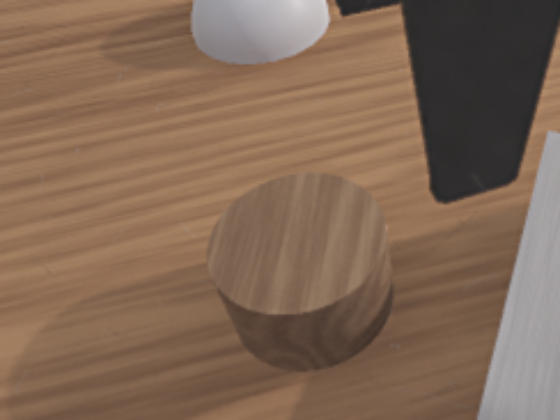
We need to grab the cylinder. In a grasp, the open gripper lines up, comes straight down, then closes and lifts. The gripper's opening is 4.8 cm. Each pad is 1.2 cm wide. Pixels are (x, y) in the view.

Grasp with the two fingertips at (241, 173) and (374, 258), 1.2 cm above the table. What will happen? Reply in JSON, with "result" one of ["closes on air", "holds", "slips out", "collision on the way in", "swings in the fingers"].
{"result": "collision on the way in"}
